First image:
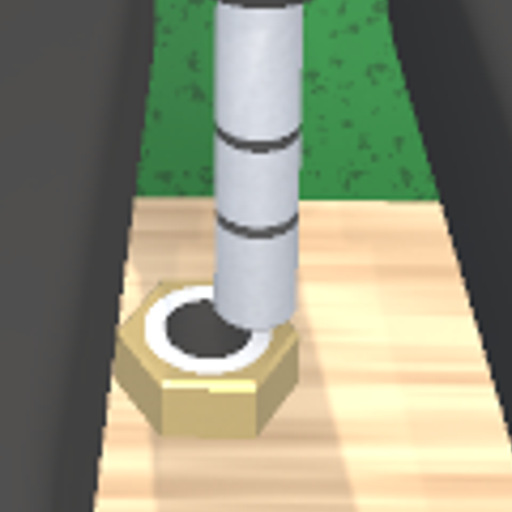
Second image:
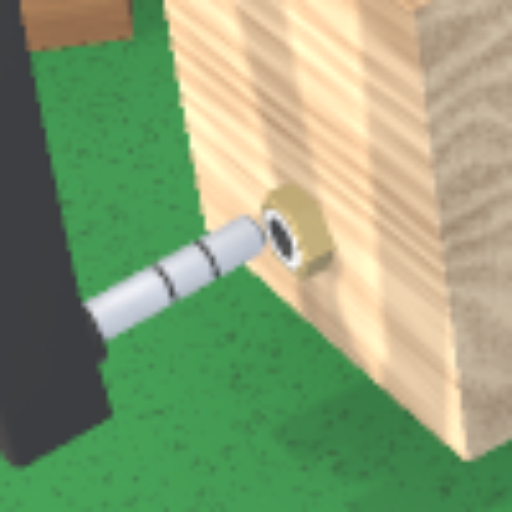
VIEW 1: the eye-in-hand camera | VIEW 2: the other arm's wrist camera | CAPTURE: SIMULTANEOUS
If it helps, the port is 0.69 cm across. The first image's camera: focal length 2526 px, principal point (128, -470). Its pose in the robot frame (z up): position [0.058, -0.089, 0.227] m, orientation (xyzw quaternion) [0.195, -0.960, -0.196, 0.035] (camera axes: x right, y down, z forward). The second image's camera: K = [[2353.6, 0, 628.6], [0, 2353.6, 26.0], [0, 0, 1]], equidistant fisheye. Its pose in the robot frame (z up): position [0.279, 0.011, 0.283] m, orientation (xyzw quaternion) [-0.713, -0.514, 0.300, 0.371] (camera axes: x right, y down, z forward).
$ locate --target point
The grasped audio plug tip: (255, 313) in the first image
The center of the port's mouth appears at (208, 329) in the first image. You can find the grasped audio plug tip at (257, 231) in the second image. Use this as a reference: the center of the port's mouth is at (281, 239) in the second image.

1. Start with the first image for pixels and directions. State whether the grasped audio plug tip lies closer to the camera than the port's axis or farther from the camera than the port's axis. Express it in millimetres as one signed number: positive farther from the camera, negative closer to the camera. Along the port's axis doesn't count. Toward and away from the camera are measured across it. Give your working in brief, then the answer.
The first image: tip at (255, 313), port at (208, 329)
The second image: tip at (257, 231), port at (281, 239)
Let g be the gap along the axis, d the offset away from the first image's camera, and s the offset to the right in the first image
s ≈ 3.6 mm
In the first image it looks 1.3 mm out along the axis: 0.76 g + 0.65 d - 0.01 s = 1.3
In the second image it looks -2.6 mm across the axis (down is positive): 0.73 d - 0.69 s = -2.6
Solving: g = 1.9 mm, d = -0.2 mm
Answer: -0.2
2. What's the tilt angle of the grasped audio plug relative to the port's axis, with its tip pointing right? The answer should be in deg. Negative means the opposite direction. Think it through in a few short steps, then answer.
Tip at (255, 313)
20 mm back along its center line: (258, 88)
If it were straight, that would be at (263, 96)
The difference has a component of 5.5 px left
At about 13.53 px/mm, that's 5.5 / 13.53 = 0.4 mm
Its rear end leans asin(0.4 / 20) = 1° that way, so its tip points right
Answer: 1
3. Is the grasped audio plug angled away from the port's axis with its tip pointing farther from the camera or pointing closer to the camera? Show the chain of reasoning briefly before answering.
Tip at (255, 313)
20 mm back along its center line: (258, 88)
If it were straight, that would be at (263, 96)
The difference has a component of 8.4 px farther from the camera
At about 8.01 px/mm, that's 8.4 / 8.01 = 1.0 mm
Its rear end leans asin(1.0 / 20) = 3° that way, so its tip points closer to the camera
Answer: Closer
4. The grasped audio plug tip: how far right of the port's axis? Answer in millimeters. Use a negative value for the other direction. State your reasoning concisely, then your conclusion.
Tip at (255, 313), port at (208, 329)
Gap along the axis ≈ 2.0 mm
Pushed straight in, it lands at (254, 333)
Its miss has a component of 46.6 px right
Scale that way ≈ 12.95 px/mm
Offset = 46.6 / 12.95 = 3.6 mm
Answer: 3.6
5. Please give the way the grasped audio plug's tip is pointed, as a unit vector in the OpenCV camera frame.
[0.00, 0.94, 0.34]
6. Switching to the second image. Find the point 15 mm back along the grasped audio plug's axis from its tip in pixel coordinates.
(173, 278)
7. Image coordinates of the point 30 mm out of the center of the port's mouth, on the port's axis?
(107, 324)
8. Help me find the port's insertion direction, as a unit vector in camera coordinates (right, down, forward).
[0.77, -0.37, 0.51]
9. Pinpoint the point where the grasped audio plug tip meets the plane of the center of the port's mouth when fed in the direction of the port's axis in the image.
(268, 225)
